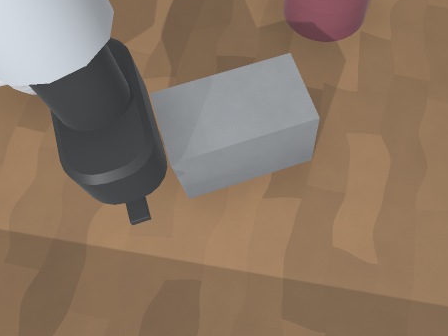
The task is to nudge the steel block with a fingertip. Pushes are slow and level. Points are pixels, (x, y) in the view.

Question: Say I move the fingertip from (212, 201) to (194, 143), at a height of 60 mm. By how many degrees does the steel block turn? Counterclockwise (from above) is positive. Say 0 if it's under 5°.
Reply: -17

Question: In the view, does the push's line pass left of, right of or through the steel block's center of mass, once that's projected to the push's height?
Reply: Left of it

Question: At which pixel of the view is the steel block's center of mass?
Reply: (237, 129)

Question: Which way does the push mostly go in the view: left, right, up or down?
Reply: up
